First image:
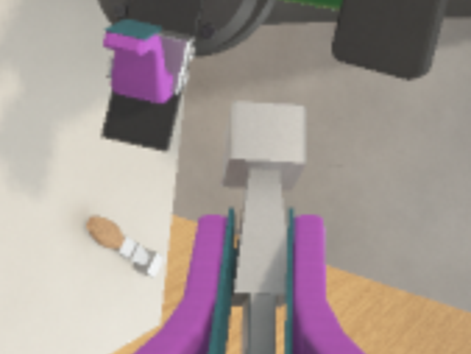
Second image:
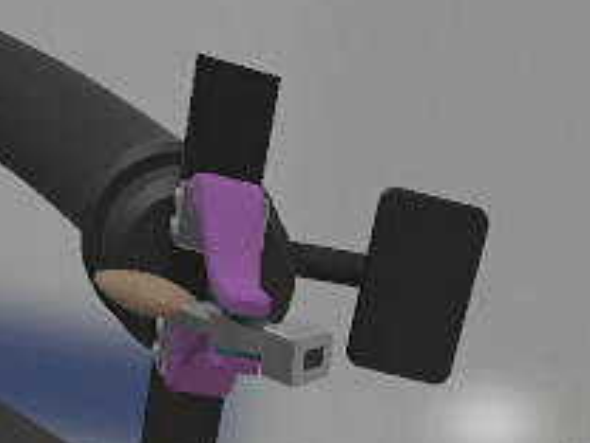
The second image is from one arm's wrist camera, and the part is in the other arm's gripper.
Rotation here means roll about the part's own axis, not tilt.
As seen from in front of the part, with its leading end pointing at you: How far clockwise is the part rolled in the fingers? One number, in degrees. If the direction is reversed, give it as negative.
-10
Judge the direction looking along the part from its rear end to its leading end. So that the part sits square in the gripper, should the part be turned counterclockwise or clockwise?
Counterclockwise
